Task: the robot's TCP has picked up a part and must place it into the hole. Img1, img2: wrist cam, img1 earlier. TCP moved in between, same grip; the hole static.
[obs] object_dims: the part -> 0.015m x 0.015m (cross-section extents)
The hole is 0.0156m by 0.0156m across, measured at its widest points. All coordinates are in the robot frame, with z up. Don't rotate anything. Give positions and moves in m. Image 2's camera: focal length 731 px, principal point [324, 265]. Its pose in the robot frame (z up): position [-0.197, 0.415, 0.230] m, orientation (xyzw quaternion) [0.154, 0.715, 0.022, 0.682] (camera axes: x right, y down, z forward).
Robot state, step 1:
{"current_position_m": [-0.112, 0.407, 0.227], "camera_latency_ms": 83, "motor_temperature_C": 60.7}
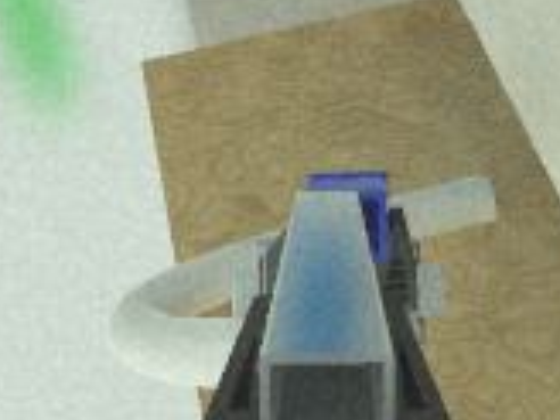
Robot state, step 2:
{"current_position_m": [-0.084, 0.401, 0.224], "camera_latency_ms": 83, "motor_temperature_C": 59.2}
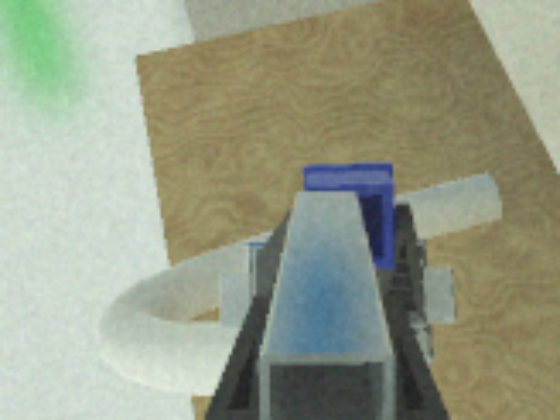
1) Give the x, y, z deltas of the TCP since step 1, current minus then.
[0.028, -0.006, -0.003]
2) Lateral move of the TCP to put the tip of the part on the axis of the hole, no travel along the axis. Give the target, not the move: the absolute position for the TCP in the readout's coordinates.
[-0.083, 0.404, 0.219]
